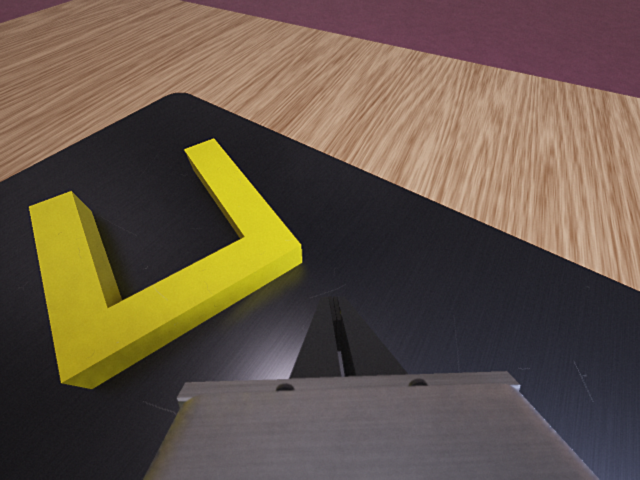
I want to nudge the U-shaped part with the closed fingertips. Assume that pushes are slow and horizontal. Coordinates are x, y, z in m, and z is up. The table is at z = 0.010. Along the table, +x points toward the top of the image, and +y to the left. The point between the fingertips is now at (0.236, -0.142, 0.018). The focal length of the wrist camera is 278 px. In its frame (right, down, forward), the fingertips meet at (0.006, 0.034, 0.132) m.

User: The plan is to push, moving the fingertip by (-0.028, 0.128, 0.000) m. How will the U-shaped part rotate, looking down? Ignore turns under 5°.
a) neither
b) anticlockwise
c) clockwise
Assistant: c
